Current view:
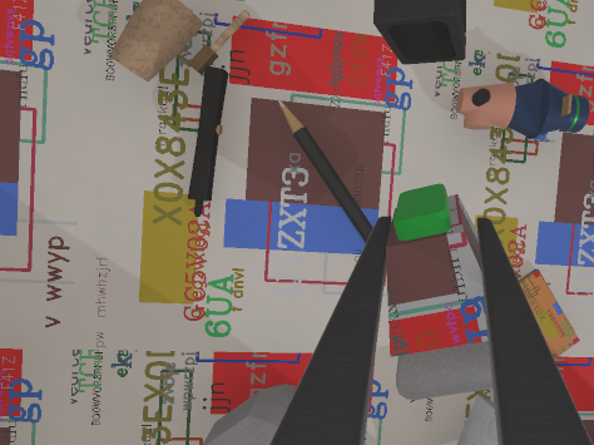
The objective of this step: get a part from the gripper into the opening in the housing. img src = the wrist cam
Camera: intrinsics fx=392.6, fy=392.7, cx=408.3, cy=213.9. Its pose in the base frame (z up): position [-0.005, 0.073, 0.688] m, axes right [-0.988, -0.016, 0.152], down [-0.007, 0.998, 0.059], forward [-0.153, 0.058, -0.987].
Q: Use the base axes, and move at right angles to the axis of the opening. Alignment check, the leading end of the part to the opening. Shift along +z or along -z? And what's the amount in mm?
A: 7 mm +z
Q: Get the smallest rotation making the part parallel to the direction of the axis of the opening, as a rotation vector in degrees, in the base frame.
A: [18, 1, -19]
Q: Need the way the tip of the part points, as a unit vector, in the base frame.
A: [0.32, -0.91, 0.27]
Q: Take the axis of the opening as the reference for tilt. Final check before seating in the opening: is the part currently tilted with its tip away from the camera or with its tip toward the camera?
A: It is tilted with its tip 22° toward the camera.
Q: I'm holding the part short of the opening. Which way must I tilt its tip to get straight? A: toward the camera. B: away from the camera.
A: B
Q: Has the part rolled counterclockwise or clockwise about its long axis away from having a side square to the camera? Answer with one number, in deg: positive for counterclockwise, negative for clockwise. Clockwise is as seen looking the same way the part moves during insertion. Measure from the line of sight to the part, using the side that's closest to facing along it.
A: +7
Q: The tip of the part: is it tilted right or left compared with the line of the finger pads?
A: left
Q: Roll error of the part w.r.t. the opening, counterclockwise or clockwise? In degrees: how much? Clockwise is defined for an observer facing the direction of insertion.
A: 7 degrees clockwise
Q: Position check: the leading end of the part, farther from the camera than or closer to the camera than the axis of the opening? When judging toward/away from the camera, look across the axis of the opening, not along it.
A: farther
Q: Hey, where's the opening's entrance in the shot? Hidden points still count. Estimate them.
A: (424,43)
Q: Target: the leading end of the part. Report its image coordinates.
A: (420,200)
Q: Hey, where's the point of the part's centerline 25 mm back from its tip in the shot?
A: (435,257)
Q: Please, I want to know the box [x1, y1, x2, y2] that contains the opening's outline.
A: [384, 20, 457, 61]
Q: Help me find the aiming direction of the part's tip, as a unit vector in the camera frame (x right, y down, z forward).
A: [-0.26, -0.89, -0.37]
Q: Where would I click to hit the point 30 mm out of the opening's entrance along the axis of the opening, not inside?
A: (423,128)
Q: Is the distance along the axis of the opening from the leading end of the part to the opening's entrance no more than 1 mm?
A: no
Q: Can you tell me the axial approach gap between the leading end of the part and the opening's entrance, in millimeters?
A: 56
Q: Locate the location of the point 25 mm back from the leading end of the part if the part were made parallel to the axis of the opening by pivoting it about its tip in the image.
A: (419,266)
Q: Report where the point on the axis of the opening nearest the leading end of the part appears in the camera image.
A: (422,200)
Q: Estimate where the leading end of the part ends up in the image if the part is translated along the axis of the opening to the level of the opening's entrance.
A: (421,51)
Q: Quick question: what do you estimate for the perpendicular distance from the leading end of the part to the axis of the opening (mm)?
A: 7
